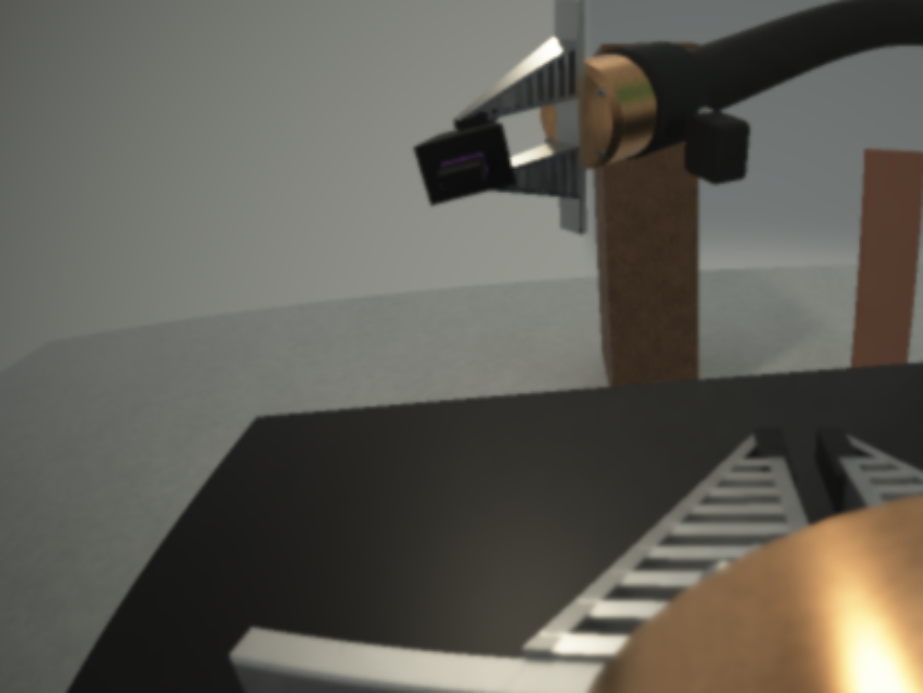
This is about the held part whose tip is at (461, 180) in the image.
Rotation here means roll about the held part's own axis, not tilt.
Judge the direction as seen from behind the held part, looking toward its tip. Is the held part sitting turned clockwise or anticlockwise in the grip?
Clockwise
